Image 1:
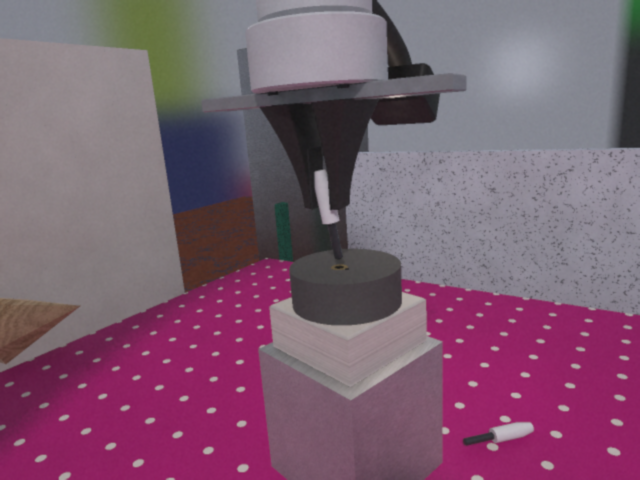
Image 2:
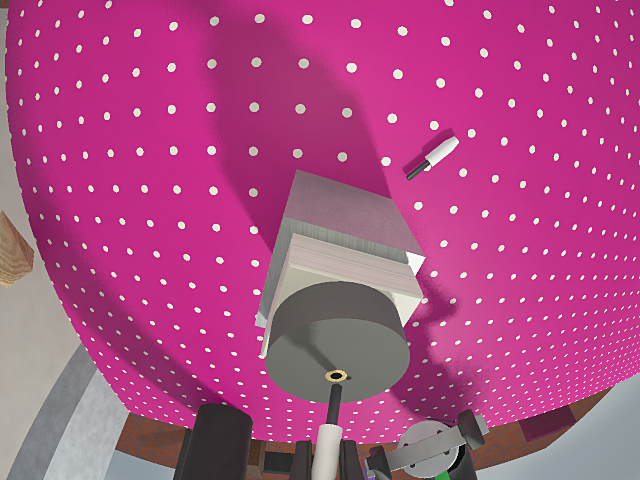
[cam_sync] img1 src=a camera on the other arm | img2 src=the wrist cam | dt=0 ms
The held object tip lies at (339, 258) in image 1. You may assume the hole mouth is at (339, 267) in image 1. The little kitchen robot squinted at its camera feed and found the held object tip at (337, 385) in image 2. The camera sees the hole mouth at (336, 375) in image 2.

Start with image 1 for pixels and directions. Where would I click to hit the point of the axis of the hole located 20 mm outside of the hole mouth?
(336, 226)

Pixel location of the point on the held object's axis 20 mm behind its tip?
(330, 217)

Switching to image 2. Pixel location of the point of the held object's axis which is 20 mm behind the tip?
(330, 433)

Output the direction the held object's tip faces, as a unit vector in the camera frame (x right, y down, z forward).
[0.15, -0.51, 0.84]

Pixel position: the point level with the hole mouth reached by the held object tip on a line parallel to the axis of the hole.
(336, 375)

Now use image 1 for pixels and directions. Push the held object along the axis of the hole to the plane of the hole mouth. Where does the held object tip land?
(339, 267)

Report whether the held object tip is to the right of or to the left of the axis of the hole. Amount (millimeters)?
0.1 mm right

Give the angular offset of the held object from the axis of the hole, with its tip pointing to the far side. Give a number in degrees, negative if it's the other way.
-2

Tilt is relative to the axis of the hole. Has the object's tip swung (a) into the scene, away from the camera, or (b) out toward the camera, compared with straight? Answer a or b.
b

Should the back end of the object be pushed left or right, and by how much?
Right, 9°

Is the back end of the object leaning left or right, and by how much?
Left, 9°
